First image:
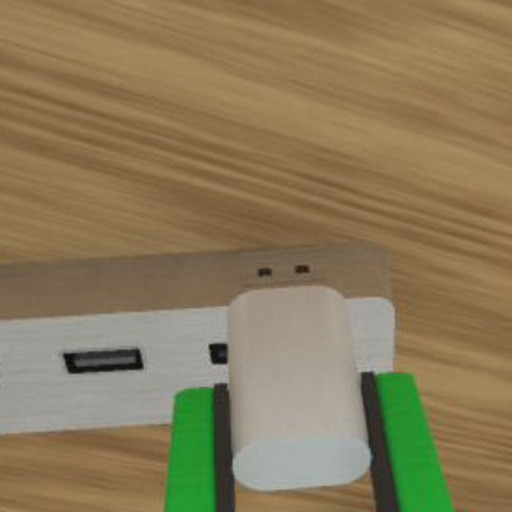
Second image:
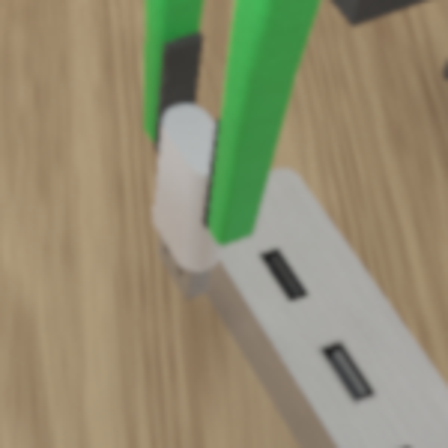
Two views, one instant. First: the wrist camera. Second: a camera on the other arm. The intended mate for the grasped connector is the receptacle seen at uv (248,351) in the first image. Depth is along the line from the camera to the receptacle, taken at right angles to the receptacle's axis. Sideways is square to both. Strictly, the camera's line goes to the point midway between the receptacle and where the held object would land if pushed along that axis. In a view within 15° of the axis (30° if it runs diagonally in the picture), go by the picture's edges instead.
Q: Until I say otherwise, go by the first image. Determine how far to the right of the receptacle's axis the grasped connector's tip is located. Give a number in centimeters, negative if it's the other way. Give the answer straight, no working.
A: 0.57
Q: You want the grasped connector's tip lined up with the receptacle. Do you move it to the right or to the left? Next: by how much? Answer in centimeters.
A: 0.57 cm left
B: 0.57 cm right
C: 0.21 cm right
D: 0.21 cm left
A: A
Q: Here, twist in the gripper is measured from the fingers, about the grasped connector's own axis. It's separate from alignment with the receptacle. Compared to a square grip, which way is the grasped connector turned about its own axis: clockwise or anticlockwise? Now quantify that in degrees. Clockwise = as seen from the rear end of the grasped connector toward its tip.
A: 0°
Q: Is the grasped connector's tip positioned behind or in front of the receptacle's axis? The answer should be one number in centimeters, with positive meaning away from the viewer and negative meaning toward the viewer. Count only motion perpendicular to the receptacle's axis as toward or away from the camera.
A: -1.99
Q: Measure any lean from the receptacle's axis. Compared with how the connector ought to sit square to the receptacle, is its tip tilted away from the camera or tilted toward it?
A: Away from the camera
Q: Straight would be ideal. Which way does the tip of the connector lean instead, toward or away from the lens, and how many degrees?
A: Away from the lens, 6°
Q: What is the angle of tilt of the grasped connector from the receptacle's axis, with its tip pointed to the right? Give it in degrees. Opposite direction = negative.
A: -1
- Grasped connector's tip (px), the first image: [281, 260]
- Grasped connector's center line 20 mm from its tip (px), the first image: [290, 348]
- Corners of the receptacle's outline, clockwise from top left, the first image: [208, 343], [285, 338], [287, 360], [211, 364]
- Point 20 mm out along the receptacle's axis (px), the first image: [250, 447]
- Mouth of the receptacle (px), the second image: [283, 274]
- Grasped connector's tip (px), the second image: [181, 273]
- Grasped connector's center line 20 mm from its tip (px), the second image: [189, 212]
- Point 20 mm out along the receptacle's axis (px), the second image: [307, 213]
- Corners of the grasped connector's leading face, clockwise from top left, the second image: [157, 253], [177, 246], [206, 293], [185, 301]
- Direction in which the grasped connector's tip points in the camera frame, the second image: [0.03, 0.66, 0.75]
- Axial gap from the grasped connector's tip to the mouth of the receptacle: 0.13 cm
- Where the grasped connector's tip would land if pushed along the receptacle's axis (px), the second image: [180, 277]
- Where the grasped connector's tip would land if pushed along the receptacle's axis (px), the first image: [281, 254]
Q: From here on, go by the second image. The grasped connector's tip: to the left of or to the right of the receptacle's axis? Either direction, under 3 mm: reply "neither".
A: Left
